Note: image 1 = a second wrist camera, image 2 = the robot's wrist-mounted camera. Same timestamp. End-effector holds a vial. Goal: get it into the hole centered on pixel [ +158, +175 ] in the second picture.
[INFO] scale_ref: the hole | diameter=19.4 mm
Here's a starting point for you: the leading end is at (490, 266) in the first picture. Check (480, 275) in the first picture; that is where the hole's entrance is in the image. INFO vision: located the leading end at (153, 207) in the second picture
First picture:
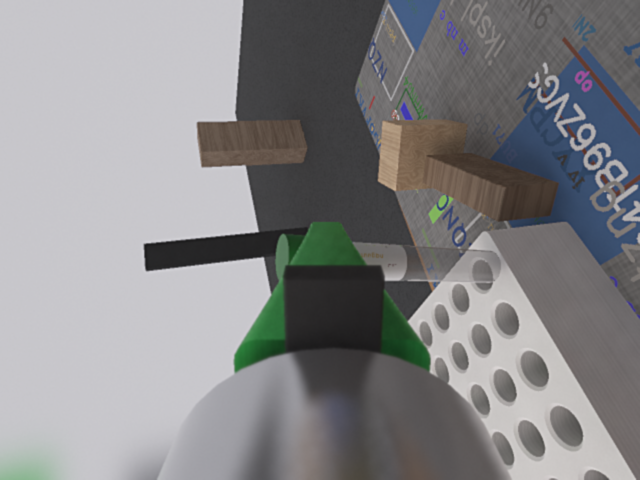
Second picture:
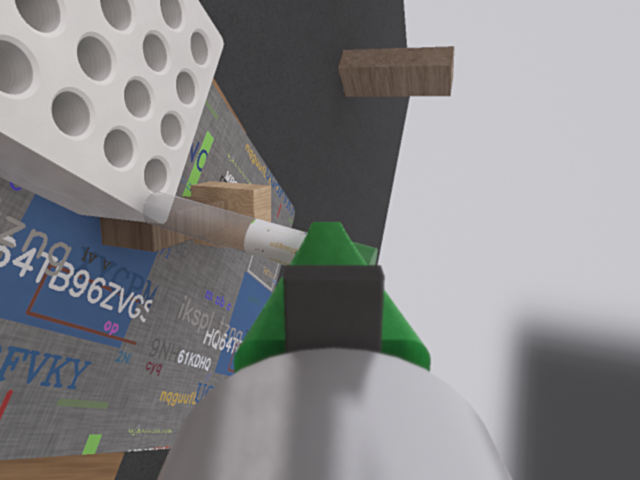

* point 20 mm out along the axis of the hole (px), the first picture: (452, 279)
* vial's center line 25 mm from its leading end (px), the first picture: (453, 265)
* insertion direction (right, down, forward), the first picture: [0.94, -0.10, 0.31]
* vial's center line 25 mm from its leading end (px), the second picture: (193, 218)
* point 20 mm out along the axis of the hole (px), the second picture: (187, 177)
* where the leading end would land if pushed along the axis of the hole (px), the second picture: (140, 205)
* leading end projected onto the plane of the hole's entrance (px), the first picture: (503, 264)
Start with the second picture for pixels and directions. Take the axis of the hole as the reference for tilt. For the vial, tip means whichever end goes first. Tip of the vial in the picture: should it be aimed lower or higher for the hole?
lower
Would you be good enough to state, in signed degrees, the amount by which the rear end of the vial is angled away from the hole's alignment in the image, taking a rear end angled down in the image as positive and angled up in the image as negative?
+9°
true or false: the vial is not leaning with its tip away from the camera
true
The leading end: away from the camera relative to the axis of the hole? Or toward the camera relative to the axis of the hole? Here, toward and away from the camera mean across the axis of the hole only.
toward
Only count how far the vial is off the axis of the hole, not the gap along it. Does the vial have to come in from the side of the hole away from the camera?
No
